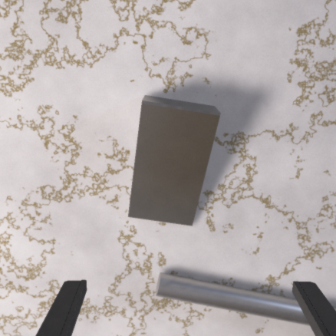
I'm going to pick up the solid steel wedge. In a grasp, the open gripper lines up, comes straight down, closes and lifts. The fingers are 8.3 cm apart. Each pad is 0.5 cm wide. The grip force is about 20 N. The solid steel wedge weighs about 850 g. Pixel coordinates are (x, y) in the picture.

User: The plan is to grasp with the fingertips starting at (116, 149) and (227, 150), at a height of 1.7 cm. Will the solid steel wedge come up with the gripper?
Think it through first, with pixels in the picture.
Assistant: Way in: clear.
The fingers overlap it by 1.1 cm from their tips.
Width at the pads: 5.4 cm
Once gripped, the pads press on it about 10° from head-on.
Weight: about 850 g
Center of mass: (172, 149), 0.3 cm horizontally from the middle of where it's gripped
The pads can hold that.
Answer: Yes.
